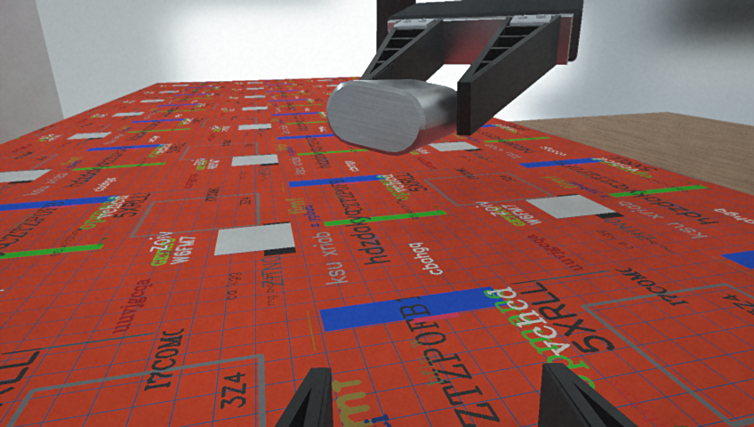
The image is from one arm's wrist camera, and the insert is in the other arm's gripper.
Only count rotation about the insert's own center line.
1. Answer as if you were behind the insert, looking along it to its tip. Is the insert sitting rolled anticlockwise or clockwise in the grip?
Anticlockwise
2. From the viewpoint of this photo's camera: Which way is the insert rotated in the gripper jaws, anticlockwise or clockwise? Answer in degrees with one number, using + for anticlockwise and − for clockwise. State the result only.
-9
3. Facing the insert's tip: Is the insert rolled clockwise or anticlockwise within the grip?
Clockwise
